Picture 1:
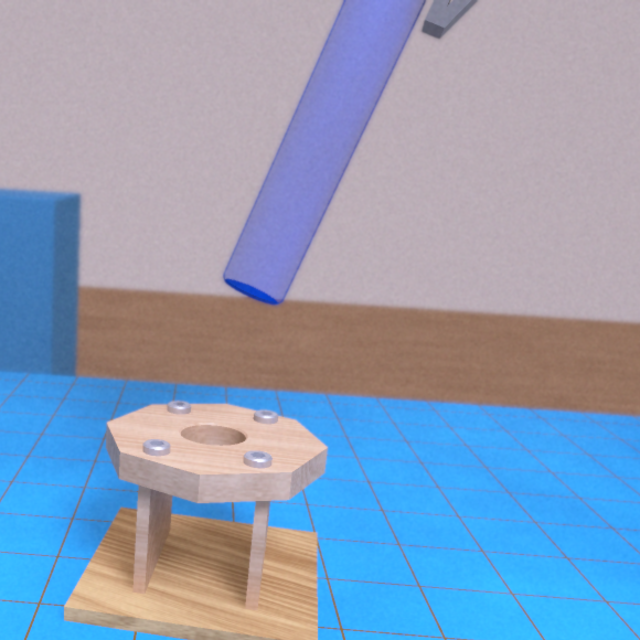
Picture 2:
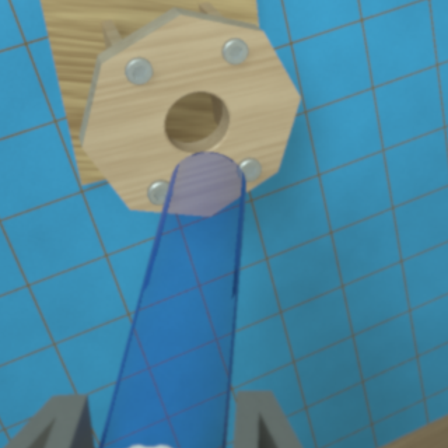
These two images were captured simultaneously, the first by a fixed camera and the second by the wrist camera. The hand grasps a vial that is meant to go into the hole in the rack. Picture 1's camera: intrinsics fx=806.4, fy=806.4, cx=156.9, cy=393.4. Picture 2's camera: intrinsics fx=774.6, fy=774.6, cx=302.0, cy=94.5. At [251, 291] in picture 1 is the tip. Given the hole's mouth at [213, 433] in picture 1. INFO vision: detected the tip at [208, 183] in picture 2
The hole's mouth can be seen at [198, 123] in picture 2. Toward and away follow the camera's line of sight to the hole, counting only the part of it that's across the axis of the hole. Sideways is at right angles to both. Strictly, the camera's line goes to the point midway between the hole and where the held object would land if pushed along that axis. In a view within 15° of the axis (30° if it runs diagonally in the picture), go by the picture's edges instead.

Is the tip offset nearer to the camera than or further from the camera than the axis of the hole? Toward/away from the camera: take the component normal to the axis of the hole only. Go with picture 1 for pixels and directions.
Nearer

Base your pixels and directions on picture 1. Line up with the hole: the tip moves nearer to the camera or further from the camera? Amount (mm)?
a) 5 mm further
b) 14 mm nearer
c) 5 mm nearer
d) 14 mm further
a

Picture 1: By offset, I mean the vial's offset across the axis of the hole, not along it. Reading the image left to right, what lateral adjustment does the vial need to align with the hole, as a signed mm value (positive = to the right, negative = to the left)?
-6 mm

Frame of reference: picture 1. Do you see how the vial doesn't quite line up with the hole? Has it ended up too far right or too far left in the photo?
It's ended up too far right.

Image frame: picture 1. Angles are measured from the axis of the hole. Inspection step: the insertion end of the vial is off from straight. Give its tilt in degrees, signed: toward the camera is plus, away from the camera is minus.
-3°

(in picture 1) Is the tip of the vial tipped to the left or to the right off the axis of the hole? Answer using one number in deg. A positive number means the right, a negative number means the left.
-19

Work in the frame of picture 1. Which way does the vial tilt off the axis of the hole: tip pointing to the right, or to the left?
Left
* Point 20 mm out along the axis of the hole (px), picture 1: [219, 357]
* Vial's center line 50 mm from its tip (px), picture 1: [348, 80]
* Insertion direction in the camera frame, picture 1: [-0.06, 0.96, 0.28]
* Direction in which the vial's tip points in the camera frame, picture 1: [-0.38, 0.86, 0.34]
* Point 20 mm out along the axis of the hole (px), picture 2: [219, 157]
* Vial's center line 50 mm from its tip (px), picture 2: [180, 351]
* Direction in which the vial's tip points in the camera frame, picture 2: [-0.03, -0.38, 0.92]
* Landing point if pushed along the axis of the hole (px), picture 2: [169, 113]
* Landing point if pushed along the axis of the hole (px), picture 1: [237, 442]
